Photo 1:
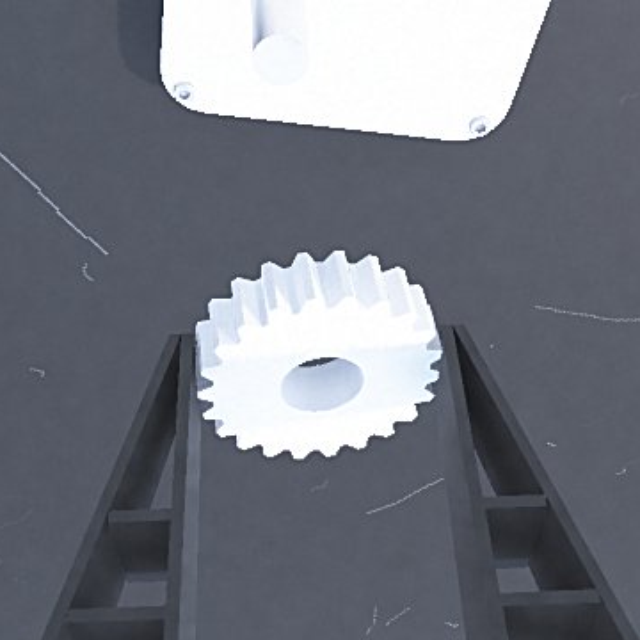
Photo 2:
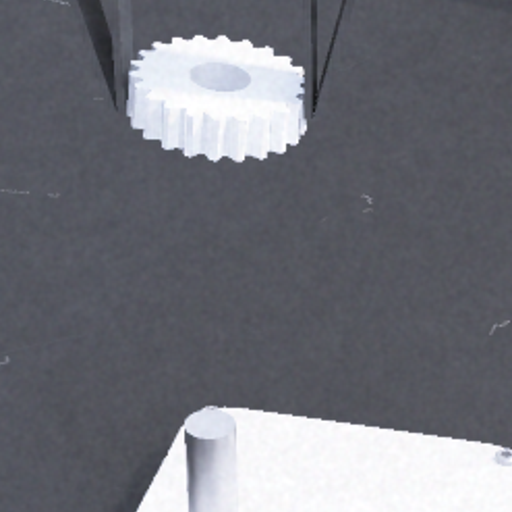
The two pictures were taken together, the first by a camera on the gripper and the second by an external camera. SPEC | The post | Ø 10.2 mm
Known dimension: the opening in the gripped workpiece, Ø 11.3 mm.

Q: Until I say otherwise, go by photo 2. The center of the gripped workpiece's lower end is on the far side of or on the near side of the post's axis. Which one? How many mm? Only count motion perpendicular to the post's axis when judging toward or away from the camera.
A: far side, 1 mm
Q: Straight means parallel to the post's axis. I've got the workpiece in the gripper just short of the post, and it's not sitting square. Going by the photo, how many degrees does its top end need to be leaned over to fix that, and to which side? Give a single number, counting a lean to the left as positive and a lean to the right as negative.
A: 6°
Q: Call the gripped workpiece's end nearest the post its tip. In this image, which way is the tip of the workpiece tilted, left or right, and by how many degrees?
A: Left, 6 degrees
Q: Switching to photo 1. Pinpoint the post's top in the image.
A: (280, 61)
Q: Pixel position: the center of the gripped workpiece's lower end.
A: (312, 339)
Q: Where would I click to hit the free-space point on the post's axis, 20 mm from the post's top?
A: (283, 133)
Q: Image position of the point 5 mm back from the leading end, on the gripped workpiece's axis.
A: (318, 367)
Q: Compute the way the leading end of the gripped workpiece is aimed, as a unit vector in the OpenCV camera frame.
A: [-0.14, -0.79, 0.59]
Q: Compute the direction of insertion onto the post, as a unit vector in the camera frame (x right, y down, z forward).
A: [-0.03, -0.80, 0.60]
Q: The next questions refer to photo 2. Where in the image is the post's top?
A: (210, 424)
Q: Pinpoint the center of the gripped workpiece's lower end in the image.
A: (216, 117)
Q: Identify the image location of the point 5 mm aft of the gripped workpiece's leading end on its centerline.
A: (218, 92)
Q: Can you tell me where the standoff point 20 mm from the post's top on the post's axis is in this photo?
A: (207, 337)
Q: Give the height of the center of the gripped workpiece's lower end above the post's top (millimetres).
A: 66 mm
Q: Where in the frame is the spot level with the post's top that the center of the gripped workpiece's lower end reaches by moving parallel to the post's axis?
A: (225, 420)
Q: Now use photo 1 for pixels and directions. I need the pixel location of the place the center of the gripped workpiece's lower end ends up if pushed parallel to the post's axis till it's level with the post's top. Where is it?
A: (297, 53)
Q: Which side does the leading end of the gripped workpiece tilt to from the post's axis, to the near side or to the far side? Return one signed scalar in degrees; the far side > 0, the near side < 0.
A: 0
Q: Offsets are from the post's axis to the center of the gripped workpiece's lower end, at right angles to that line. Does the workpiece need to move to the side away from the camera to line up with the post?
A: Yes
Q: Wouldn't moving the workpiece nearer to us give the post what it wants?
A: No
